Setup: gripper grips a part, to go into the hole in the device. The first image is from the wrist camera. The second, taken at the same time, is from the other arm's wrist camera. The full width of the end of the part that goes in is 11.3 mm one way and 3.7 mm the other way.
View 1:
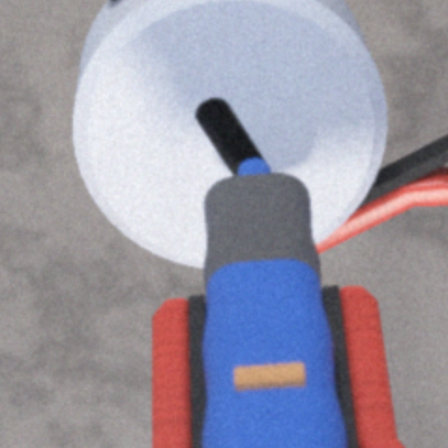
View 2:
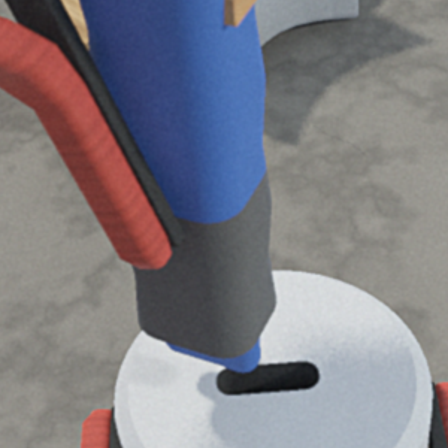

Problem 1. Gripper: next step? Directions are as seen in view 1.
Tilt the part's tail end 2.1° right, pivoting on its tip. Twist it 26.5° counterclockwise, as seen from its tail end. Move the part 1.9 mm left and 5.5 mm to the near side. Then slide it straight in.
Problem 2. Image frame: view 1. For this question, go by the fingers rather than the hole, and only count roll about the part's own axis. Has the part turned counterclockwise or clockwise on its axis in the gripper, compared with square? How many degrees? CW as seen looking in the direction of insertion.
0.0°
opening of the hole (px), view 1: (231, 141)
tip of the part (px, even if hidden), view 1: (257, 202)
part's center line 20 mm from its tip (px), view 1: (263, 290)
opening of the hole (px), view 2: (267, 378)
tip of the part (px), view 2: (212, 350)
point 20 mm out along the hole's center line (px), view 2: (258, 259)
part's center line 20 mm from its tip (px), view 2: (196, 217)
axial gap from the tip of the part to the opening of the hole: 5.4 mm
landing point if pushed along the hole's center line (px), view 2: (216, 379)
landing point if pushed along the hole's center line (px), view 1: (253, 182)
